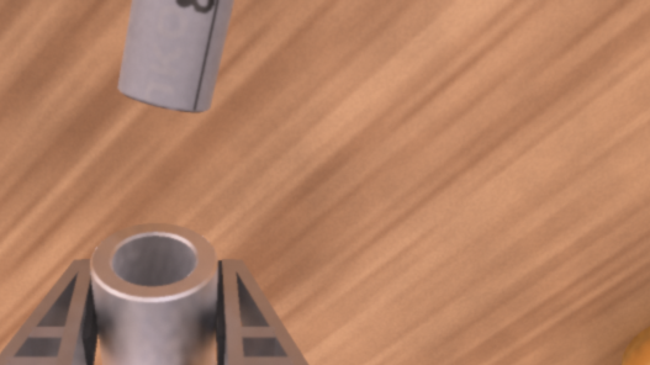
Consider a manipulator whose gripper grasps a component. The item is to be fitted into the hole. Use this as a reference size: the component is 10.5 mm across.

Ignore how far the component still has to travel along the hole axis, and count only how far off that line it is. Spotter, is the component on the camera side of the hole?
Yes
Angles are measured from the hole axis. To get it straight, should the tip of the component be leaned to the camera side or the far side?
Lean it 15° to the far side.
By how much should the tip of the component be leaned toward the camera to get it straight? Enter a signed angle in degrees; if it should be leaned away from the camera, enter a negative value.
-15°
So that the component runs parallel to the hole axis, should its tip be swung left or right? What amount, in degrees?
13° right
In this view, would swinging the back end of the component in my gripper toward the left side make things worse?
No
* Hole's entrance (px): (154, 258)
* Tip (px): (163, 100)
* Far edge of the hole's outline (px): (153, 233)
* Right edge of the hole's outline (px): (195, 256)
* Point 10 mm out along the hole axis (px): (151, 198)
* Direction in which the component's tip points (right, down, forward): [-0.21, 0.88, 0.42]
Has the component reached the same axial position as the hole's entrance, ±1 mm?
No
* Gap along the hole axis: 26.4 mm
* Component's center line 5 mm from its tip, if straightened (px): (162, 56)
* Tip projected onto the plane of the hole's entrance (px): (169, 283)
